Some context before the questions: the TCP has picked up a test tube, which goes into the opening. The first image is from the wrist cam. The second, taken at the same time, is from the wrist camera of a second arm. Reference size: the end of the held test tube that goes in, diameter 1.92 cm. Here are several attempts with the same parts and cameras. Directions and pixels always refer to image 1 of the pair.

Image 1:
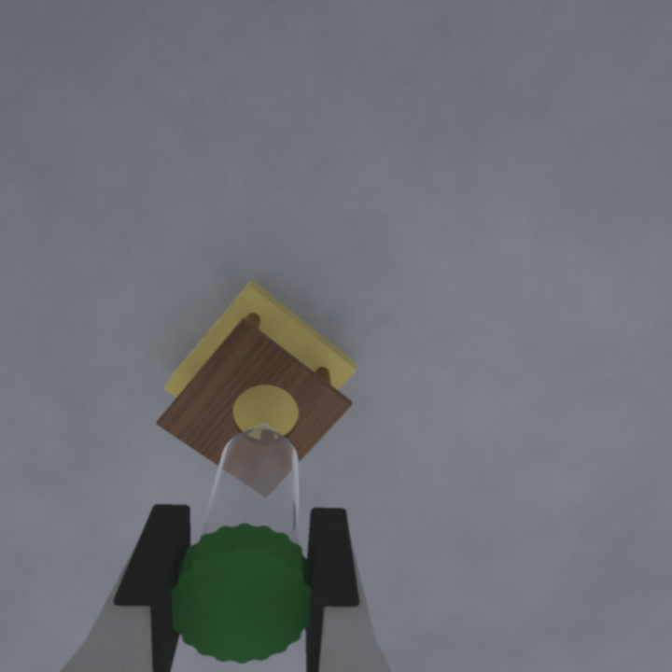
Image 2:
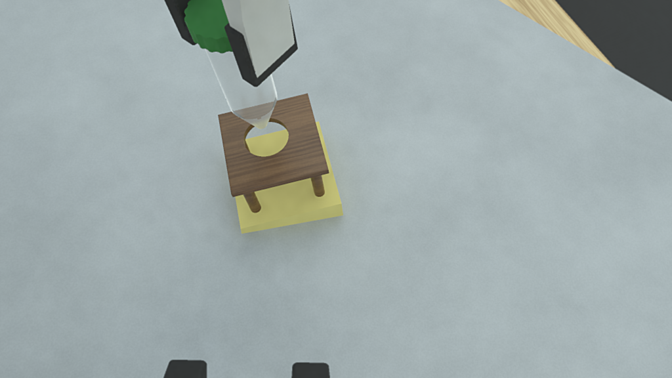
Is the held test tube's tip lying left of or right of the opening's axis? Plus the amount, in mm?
0.0 mm

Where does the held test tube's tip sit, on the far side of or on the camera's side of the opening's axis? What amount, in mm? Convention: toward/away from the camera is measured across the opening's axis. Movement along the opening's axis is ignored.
0.0 mm

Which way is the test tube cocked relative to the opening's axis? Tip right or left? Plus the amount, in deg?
0.0 degrees
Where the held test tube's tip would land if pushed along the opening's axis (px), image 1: (265, 415)
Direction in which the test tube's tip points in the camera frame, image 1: [-0.07, -0.30, 0.95]

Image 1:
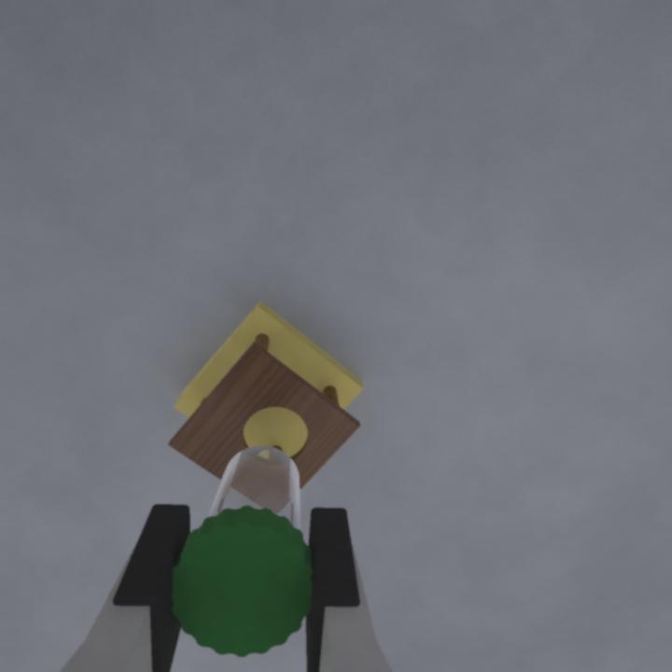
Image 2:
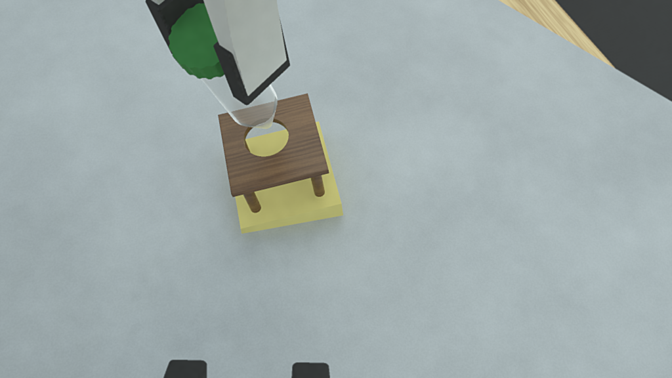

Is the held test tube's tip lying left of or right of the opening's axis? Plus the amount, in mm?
2.2 mm left

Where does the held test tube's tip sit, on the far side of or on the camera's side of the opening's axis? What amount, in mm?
1.1 mm to the far side

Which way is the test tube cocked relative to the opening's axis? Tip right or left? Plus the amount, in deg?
1.3 degrees right
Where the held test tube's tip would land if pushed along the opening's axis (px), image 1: (267, 439)
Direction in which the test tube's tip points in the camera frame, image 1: [-0.07, -0.12, 0.99]

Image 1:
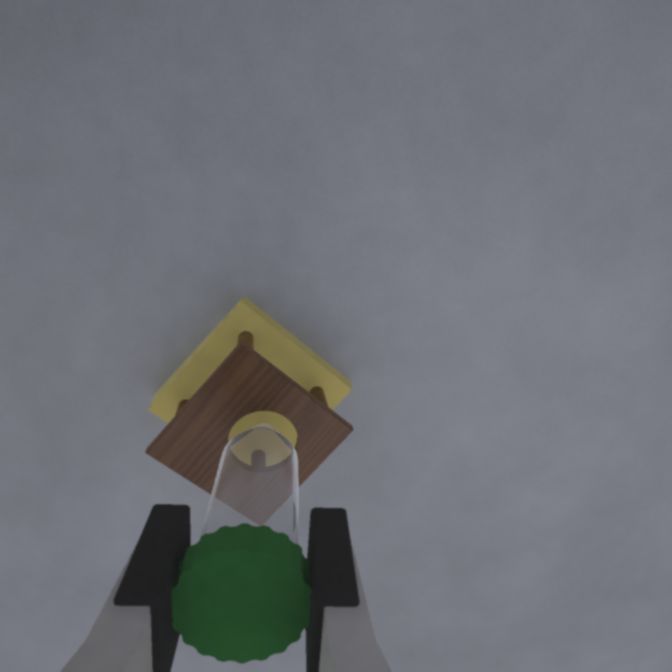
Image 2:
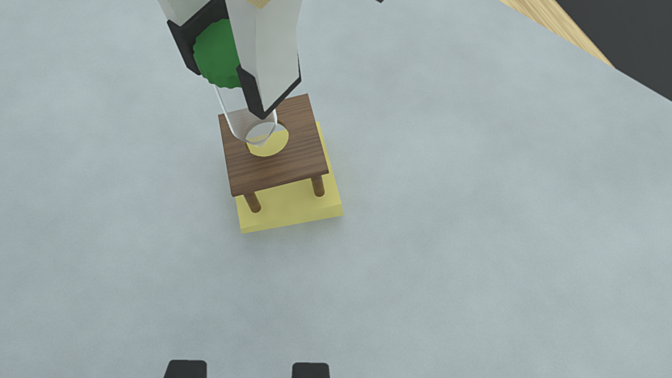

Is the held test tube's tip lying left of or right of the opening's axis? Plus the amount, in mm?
0.2 mm right

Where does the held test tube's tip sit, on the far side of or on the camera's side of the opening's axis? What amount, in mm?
3.8 mm to the camera's side

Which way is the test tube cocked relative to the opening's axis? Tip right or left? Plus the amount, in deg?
4.1 degrees right
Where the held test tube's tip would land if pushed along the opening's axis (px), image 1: (263, 430)
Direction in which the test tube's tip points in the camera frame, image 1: [-0.07, -0.30, 0.95]
